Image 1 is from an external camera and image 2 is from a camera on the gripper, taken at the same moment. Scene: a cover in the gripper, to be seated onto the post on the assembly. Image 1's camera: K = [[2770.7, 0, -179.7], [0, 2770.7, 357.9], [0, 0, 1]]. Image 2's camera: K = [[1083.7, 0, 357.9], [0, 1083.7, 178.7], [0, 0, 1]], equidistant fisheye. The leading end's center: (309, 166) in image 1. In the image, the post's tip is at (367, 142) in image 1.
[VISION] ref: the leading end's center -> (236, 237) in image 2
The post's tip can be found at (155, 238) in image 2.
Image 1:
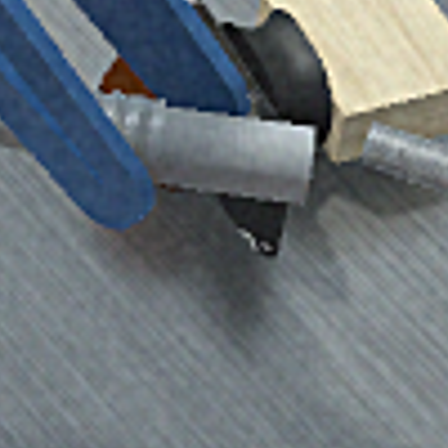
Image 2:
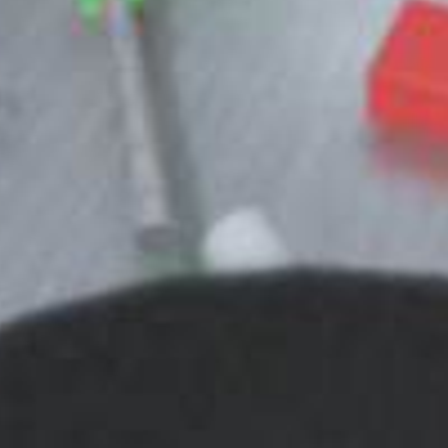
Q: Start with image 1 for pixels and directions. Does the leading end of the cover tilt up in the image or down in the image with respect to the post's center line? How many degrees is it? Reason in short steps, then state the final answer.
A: Leading end at (309, 166)
30 mm back along its center line: (116, 138)
If it were straight, that would be at (129, 103)
The difference has a component of 36.4 px down in the image
At about 6.44 px/mm, that's 36.4 / 6.44 = 5.7 mm
Its rear end leans asin(5.7 / 30) = 11° that way, so its leading end points up in the image
=> 11° up

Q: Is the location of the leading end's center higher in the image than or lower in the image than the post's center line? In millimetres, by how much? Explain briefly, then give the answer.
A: Leading end at (309, 166), post at (367, 142)
Gap along the axis ≈ 5.8 mm
Pushed straight on, it lands at (345, 178)
Its miss has a component of 41.6 px down in the image
Scale that way ≈ 6.48 px/mm
Offset = 41.6 / 6.48 = 6.4 mm
=> 6.4 mm lower

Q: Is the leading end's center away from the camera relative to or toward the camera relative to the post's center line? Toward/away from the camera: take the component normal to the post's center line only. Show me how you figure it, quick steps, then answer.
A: Image 1: leading end at (309, 166), post at (367, 142)
Image 2: leading end at (236, 237), post at (155, 238)
Let g be the gap along the axis, d the offset away from image 1's camera, and s the offset downward in image 1
s ≈ 6.4 mm
In image 1 it looks 7.0 mm out along the axis: 0.99 g - 0.11 d = 7.0
In image 2 it looks 12.2 mm across the axis (right is positive): -0.69 d + 0.72 s = 12.2
Solving: g = 5.8 mm, d = -11.0 mm
=> Toward

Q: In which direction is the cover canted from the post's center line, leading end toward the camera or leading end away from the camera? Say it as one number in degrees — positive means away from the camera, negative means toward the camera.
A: +12
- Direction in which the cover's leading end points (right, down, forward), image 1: [0.98, 0.15, -0.09]
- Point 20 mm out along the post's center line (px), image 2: (176, 341)
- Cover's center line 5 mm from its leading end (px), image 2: (252, 260)
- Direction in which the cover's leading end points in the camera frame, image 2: [-0.52, -0.63, 0.58]
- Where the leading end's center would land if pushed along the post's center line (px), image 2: (229, 209)

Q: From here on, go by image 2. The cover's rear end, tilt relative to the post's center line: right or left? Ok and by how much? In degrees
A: 16° right

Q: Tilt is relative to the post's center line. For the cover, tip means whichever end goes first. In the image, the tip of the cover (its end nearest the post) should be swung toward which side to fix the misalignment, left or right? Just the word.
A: right
